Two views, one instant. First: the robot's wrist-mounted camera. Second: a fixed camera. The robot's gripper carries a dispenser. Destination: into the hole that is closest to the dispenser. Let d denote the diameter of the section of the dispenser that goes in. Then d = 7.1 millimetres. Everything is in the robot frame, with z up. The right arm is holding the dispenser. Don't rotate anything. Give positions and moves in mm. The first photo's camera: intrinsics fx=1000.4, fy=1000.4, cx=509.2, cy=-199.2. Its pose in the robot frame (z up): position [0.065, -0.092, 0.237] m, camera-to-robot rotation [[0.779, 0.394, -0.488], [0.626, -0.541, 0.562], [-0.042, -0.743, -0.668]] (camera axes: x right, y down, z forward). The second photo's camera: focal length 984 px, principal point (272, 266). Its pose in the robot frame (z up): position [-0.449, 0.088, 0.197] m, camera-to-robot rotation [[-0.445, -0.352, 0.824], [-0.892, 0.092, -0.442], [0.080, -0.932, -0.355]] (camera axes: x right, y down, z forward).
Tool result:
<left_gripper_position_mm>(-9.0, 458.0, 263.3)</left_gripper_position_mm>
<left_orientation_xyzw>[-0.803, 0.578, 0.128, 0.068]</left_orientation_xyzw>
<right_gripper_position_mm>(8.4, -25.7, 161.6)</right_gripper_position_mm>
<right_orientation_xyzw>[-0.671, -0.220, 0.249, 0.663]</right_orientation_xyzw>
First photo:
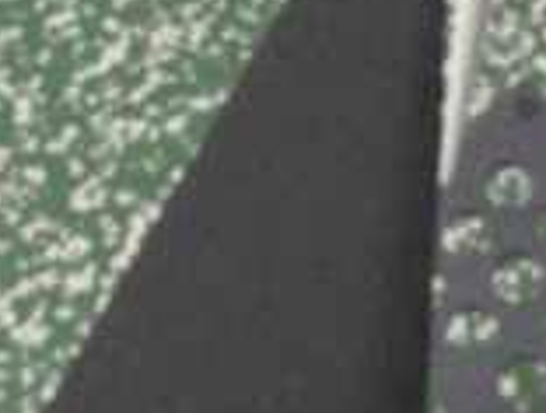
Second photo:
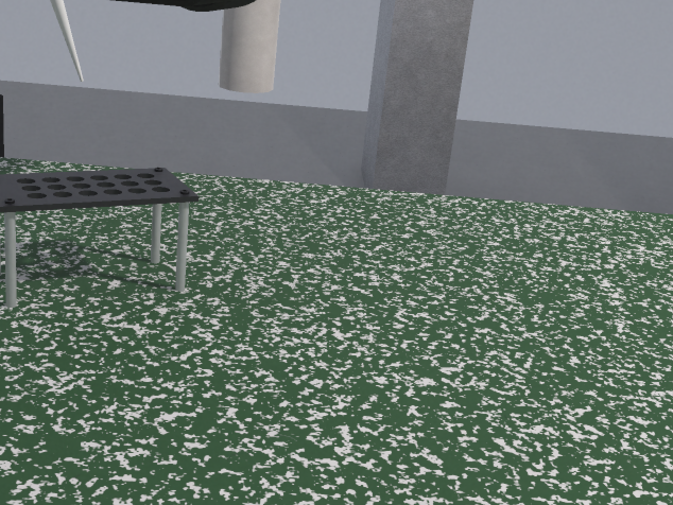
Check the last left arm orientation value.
[-0.803, 0.578, 0.128, 0.068]
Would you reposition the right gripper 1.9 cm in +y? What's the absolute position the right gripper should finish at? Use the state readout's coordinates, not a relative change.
(8.4, -6.7, 161.6)
